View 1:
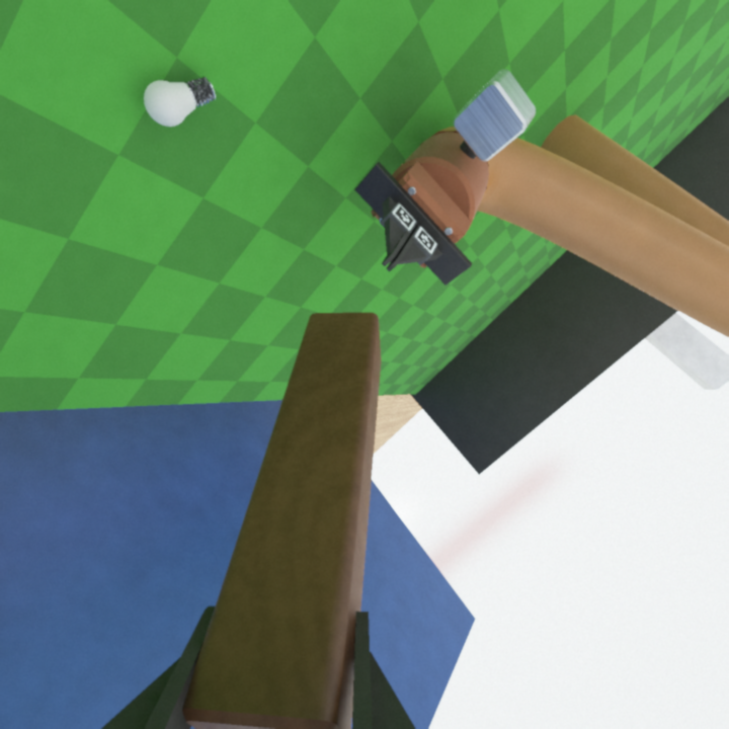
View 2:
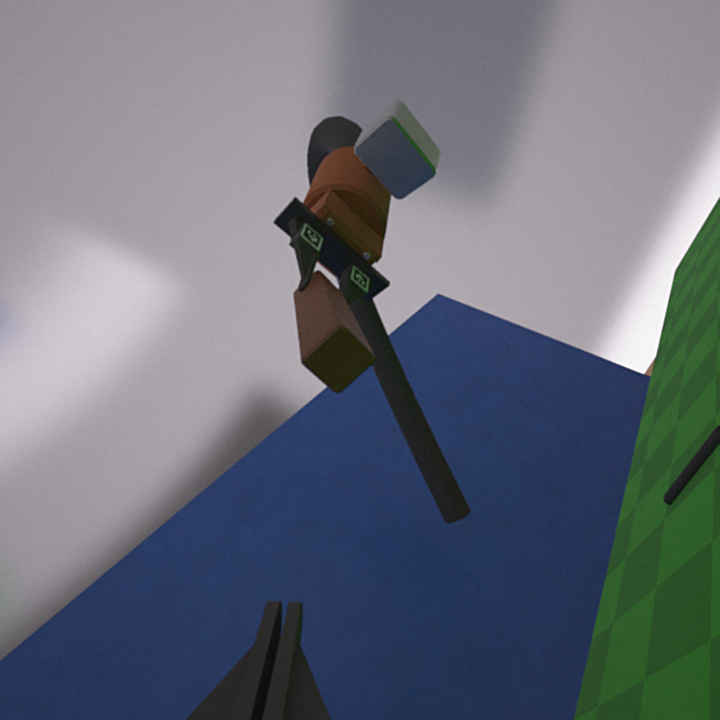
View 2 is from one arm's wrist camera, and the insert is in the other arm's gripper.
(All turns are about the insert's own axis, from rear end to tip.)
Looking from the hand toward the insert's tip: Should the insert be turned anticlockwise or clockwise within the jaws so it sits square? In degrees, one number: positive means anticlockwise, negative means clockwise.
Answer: -6
